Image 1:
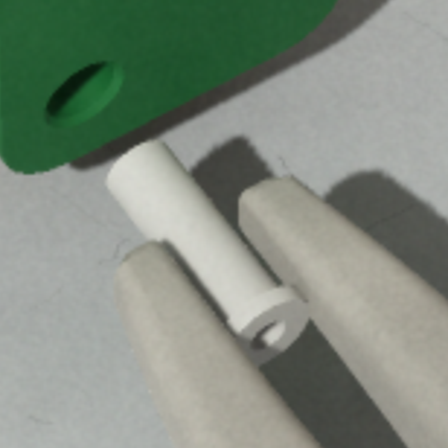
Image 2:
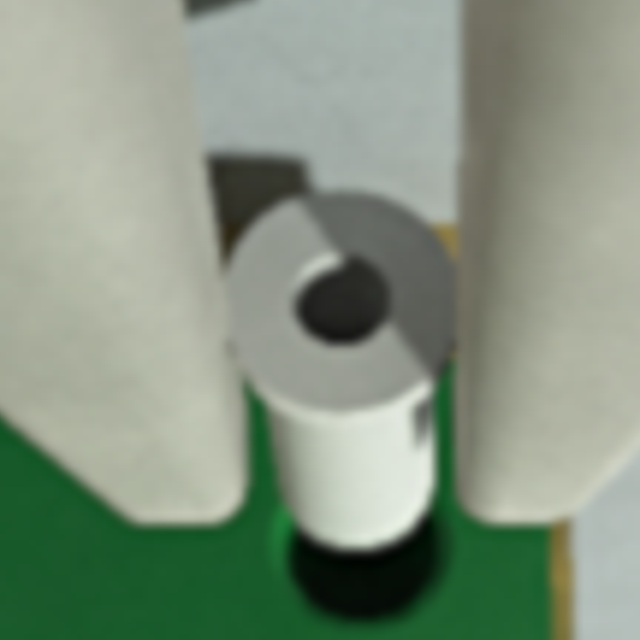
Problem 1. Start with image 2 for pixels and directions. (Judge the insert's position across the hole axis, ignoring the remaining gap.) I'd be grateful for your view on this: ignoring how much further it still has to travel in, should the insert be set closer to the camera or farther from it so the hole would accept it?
closer
